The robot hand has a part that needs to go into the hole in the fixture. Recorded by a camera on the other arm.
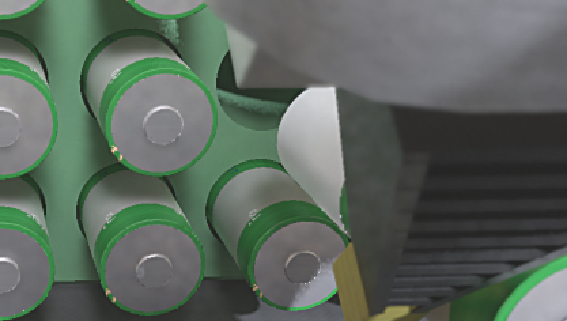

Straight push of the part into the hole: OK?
Yes. It's lined up and straight, so push it straight in.
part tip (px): x=333, y=134
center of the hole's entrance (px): x=267, y=80
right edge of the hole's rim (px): x=319, y=79
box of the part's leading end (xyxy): [276, 78, 389, 188]
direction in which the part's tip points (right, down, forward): [-0.10, -0.35, 0.93]
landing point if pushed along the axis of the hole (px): x=268, y=81
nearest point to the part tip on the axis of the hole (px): x=332, y=133
